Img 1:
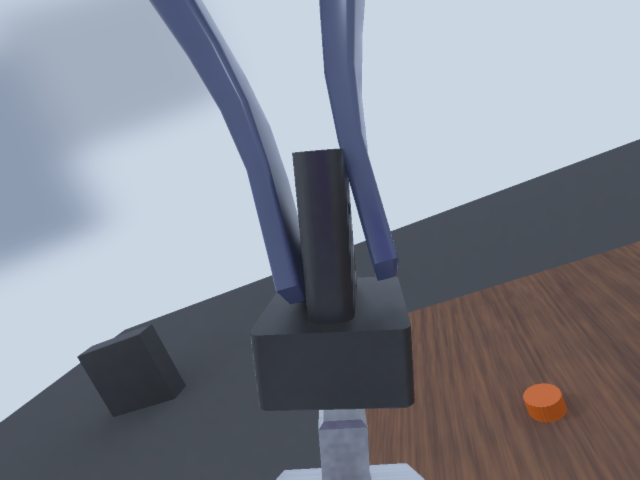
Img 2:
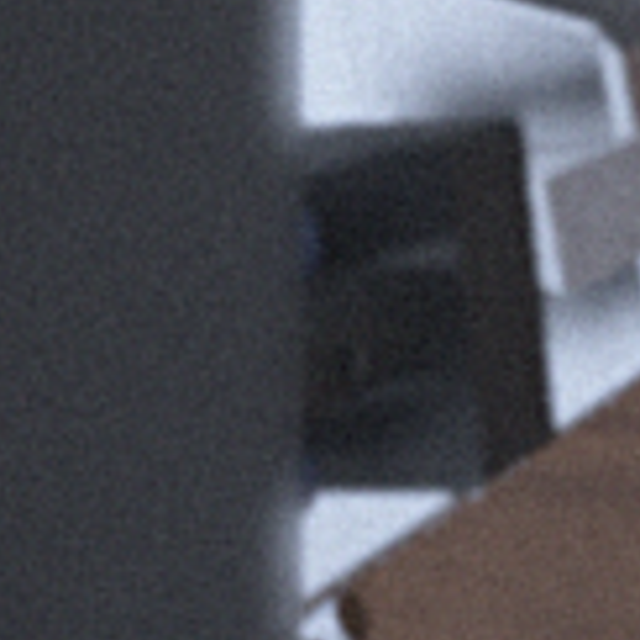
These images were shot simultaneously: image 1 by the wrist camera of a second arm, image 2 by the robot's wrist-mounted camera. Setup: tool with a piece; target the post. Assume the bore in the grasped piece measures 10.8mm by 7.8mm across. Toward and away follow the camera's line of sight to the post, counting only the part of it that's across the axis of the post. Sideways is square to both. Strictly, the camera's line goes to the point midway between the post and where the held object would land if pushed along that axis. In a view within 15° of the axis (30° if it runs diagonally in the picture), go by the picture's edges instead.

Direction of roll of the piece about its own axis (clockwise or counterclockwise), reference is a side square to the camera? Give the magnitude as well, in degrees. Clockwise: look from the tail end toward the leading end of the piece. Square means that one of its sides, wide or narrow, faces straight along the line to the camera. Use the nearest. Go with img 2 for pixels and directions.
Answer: 18.5° clockwise
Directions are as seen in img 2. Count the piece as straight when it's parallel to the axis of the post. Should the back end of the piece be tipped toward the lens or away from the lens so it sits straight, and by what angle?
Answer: Away from the lens, 1.9°
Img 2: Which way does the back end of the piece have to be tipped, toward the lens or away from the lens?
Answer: Away from the lens
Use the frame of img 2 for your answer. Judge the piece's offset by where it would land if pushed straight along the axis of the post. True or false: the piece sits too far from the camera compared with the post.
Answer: True
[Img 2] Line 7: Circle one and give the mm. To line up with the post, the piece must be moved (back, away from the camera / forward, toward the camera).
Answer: Forward, toward the camera, 2.7 mm
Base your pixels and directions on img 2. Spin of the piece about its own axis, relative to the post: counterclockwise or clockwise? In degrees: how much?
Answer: 5.4° clockwise
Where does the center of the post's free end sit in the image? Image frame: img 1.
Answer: [341, 402]
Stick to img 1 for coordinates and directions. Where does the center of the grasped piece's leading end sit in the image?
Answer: [340, 366]
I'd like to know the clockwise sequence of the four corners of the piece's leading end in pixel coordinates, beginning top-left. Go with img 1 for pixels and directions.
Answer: [289, 336], [400, 332], [416, 409], [256, 412]
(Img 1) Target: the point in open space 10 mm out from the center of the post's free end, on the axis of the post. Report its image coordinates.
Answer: [337, 342]
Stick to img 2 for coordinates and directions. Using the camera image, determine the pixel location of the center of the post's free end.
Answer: [472, 250]
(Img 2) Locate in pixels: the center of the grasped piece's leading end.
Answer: [369, 287]
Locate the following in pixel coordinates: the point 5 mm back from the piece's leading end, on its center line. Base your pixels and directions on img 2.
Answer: [327, 305]
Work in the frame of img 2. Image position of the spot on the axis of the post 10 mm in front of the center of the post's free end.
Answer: [389, 288]
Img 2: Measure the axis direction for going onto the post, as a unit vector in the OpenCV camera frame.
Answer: [0.40, -0.24, 0.89]
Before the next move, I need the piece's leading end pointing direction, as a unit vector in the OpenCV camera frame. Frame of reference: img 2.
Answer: [0.37, -0.22, 0.90]
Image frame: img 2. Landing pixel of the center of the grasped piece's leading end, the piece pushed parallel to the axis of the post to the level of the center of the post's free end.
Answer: [433, 259]
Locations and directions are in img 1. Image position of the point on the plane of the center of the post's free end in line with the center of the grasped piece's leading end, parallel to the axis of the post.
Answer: [343, 413]
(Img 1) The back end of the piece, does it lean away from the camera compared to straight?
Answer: Yes
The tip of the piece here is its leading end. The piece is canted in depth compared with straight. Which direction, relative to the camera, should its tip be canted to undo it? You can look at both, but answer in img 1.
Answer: Away from the camera
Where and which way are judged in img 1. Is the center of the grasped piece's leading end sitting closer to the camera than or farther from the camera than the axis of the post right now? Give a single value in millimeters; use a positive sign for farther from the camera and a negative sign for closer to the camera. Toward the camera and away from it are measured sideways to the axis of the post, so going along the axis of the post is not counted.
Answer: -2.7
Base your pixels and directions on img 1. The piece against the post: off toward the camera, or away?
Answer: toward the camera
